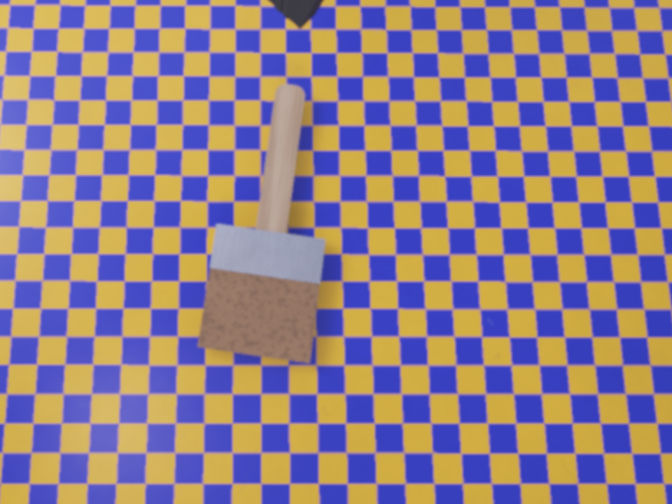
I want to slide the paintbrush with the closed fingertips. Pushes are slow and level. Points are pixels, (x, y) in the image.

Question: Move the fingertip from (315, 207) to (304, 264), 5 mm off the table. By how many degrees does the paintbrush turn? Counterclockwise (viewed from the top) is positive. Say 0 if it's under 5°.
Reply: -14
